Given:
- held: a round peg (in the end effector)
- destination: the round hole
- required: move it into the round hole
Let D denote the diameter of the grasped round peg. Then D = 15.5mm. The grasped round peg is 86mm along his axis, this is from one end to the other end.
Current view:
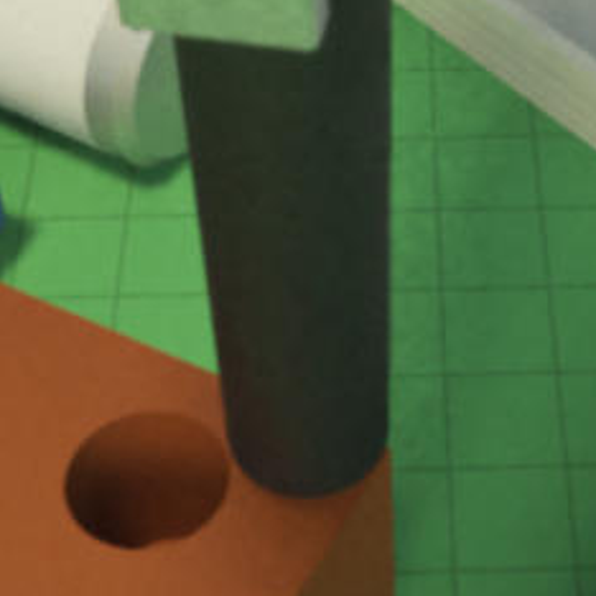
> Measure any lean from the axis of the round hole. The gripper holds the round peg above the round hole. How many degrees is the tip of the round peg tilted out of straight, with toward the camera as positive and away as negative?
-4°
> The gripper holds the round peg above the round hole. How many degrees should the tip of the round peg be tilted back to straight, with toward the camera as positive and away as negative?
+4°
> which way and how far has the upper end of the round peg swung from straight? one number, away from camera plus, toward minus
-4°
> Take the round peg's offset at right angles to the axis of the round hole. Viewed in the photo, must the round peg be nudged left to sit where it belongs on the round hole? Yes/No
Yes
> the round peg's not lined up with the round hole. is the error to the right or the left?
to the right
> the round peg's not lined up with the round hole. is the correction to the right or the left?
to the left
